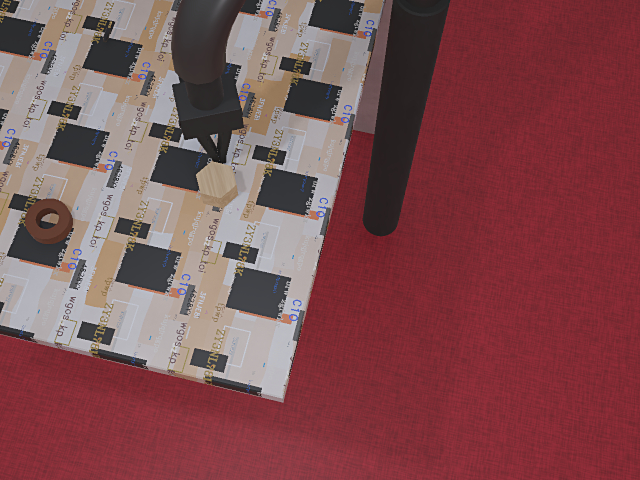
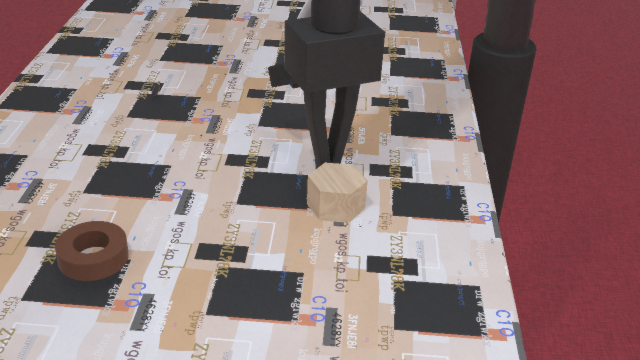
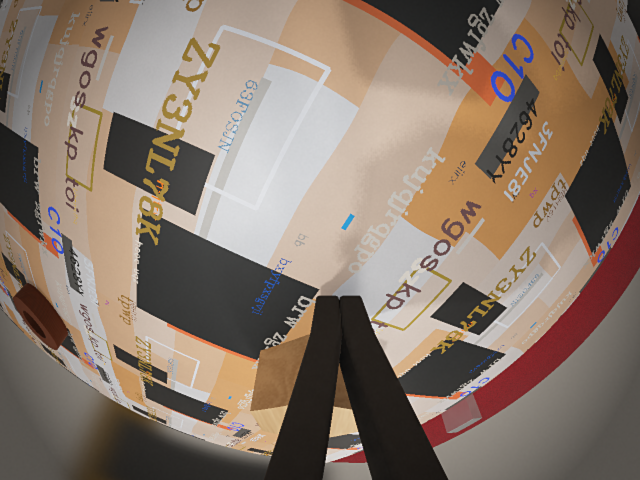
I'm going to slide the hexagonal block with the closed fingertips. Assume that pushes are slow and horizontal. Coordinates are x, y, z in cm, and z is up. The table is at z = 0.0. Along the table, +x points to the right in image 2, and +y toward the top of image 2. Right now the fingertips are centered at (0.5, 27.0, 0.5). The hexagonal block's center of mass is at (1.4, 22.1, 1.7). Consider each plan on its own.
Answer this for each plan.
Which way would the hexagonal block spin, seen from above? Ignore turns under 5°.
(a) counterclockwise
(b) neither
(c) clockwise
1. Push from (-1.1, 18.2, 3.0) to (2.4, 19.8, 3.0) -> a
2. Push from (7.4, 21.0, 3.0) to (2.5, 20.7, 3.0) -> c
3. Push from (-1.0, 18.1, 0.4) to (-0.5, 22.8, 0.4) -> c
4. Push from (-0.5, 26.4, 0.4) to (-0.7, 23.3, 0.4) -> a
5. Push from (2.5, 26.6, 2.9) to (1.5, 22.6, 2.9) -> b
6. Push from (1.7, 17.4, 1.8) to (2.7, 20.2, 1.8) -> a
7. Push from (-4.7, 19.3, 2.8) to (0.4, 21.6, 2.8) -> b
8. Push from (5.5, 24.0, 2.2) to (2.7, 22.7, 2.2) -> b
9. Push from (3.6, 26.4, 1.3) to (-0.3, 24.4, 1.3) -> a
